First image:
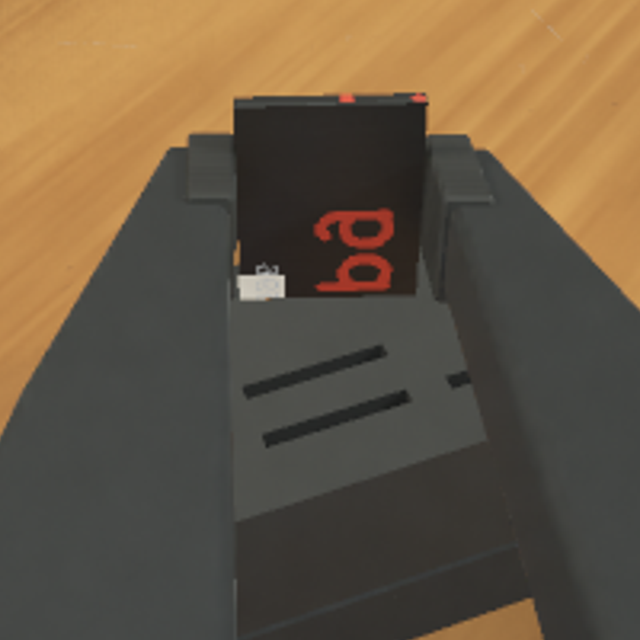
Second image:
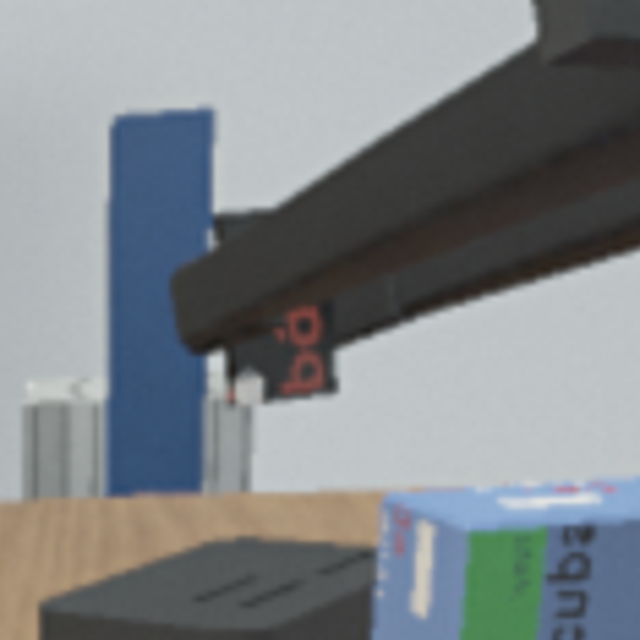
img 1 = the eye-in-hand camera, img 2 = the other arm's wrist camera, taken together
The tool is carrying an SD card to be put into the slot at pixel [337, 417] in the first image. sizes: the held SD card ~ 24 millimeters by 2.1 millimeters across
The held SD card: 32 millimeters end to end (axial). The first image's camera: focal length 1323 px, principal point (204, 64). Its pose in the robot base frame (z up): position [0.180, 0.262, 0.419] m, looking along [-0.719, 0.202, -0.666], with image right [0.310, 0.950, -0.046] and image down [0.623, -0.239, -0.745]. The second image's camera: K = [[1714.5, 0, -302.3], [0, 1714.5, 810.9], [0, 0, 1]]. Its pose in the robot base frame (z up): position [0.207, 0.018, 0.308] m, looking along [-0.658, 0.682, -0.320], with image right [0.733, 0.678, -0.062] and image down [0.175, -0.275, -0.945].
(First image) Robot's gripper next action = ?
Tilt the SD card's top 10 degrees towards the camera, pivoting on its bottom. Twist it 19 degrees counterclockwise, as seen from its top. Shift the SD card 2.0 mm right and 2.9 mm away from the camera. Then slide it straight in.

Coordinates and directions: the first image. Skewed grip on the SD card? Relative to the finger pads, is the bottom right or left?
Right
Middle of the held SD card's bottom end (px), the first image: (327, 293)
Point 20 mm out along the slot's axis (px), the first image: (340, 340)
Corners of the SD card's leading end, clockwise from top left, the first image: (239, 289), (414, 286), (416, 296), (239, 299)
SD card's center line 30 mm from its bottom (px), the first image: (329, 112)
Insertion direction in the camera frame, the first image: [0.05, 0.74, 0.67]
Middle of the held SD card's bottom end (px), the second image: (284, 401)
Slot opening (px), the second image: (272, 594)
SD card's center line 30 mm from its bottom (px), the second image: (270, 221)
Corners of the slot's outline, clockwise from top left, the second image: (235, 606), (296, 581), (308, 582), (248, 608)
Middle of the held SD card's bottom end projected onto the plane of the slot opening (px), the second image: (275, 598)
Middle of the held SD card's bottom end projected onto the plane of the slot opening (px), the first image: (323, 433)

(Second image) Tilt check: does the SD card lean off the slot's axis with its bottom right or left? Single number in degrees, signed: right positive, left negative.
7

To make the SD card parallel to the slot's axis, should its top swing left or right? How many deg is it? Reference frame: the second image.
Right, 7 degrees
